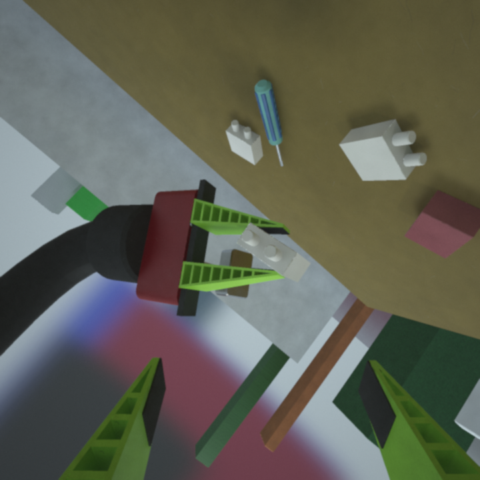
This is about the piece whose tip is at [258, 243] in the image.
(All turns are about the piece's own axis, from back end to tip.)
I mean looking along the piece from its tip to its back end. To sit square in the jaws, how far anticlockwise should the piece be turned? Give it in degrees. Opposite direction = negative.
29

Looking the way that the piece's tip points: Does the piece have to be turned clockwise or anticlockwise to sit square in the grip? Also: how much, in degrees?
Clockwise, 29°

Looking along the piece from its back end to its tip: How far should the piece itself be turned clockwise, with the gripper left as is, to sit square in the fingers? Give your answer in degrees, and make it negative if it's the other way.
29

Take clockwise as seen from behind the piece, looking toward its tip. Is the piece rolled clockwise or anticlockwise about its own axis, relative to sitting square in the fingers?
Anticlockwise
